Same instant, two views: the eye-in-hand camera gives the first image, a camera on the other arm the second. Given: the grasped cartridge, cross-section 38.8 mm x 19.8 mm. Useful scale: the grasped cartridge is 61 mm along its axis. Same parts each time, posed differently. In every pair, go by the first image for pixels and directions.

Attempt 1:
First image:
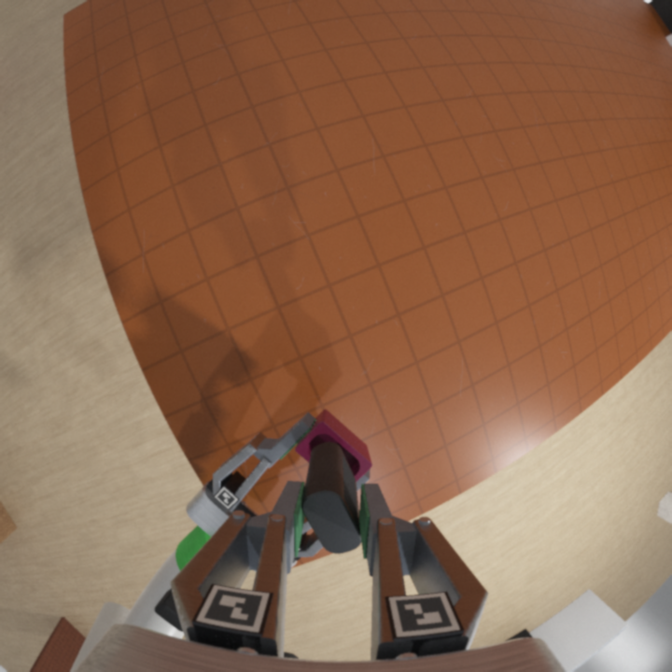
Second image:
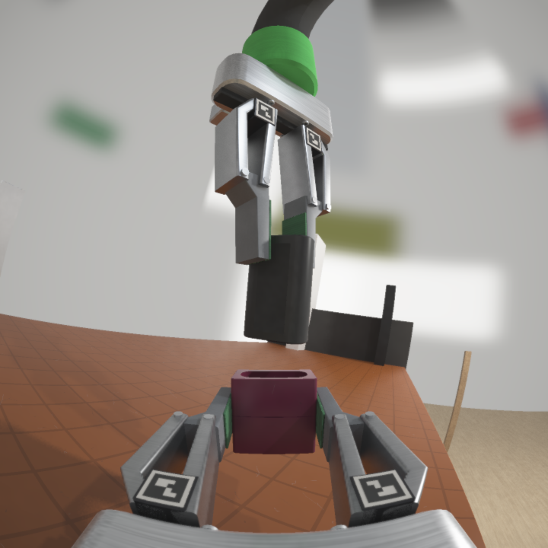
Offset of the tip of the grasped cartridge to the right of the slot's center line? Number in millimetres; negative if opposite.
0
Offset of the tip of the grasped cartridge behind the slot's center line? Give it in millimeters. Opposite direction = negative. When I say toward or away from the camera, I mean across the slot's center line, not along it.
0
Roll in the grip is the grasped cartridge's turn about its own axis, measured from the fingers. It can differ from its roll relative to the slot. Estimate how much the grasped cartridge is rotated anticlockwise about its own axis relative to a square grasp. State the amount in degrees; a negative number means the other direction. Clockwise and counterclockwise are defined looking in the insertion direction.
24.7
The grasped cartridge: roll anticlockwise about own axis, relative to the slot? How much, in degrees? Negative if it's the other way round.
-24.7
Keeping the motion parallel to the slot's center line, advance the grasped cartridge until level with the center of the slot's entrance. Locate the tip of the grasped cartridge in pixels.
(334, 458)

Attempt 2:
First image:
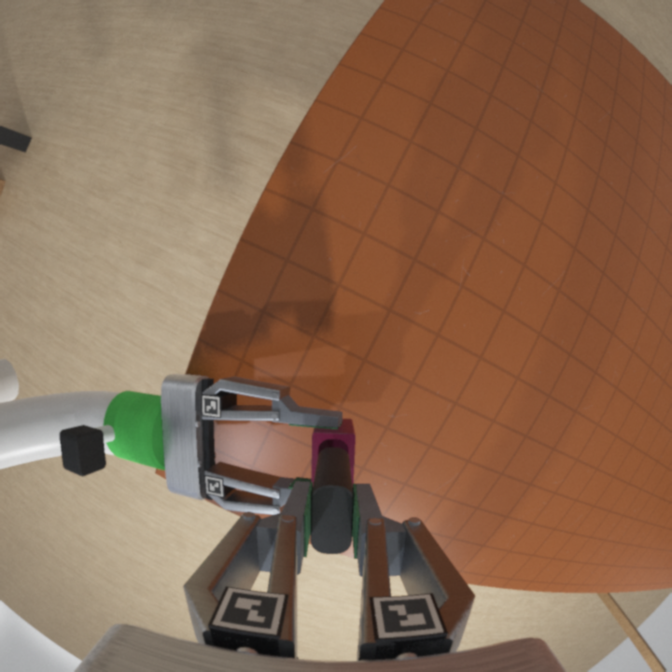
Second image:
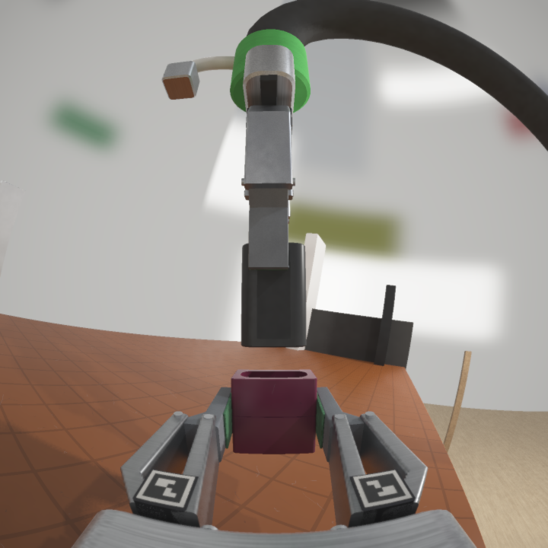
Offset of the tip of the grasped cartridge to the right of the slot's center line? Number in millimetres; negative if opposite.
0
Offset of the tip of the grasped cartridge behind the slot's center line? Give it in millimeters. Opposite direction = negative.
0
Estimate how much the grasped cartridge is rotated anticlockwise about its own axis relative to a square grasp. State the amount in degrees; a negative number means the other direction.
0.0
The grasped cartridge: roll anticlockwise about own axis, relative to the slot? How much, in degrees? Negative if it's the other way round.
0.0
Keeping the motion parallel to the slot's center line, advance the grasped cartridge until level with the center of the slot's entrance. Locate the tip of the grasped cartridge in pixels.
(333, 466)
